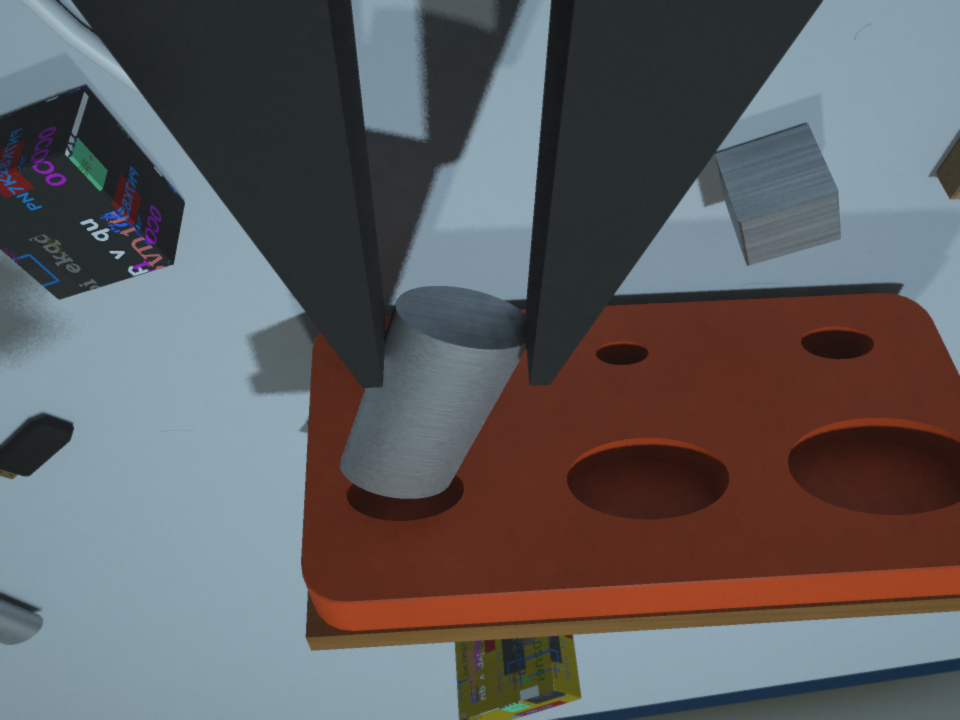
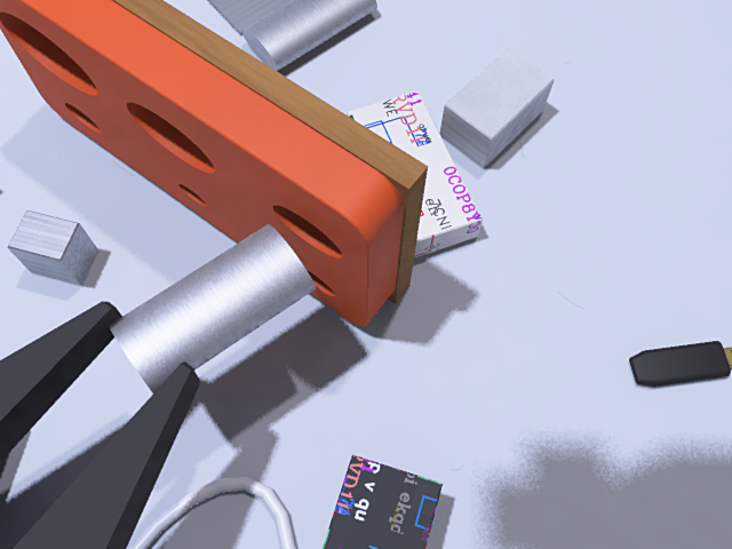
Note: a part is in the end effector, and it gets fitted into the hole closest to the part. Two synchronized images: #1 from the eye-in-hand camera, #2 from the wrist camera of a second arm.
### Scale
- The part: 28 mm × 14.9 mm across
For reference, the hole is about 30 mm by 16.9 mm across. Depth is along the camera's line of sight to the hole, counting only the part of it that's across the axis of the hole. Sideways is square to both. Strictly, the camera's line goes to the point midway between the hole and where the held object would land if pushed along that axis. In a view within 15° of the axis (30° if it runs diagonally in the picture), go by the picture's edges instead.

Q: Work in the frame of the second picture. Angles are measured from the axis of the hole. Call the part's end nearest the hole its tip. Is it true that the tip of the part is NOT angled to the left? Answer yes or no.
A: yes
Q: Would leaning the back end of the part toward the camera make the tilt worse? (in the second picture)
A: No
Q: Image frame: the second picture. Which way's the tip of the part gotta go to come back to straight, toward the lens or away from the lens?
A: Away
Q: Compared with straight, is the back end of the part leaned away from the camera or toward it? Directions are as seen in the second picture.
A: Away from the camera
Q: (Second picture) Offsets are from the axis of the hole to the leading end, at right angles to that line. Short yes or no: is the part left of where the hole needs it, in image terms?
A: No
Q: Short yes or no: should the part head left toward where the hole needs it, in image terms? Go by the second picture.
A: Yes
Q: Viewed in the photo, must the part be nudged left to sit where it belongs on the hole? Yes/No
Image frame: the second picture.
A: Yes
